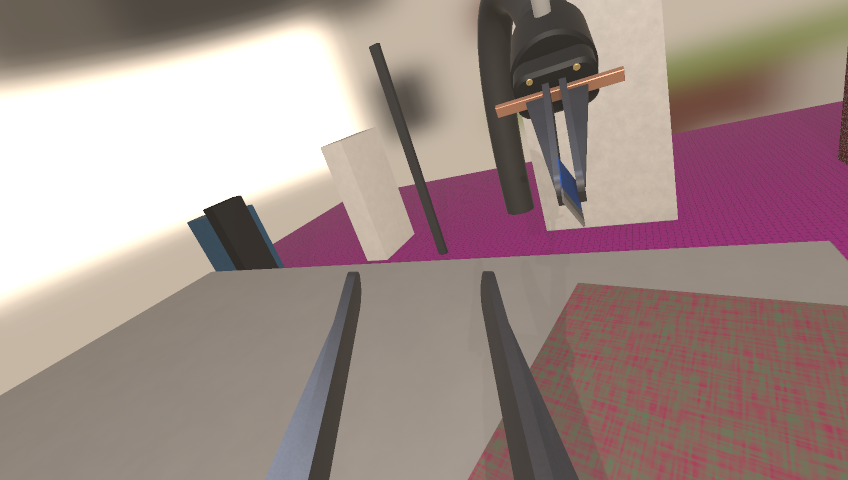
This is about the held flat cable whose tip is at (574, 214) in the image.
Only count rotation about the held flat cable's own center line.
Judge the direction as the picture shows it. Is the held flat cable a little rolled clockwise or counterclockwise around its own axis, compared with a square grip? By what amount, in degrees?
Counterclockwise, 20 deg
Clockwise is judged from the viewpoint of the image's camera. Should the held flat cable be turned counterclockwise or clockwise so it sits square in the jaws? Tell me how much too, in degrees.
Clockwise, 20 deg
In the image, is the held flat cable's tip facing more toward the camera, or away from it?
Toward
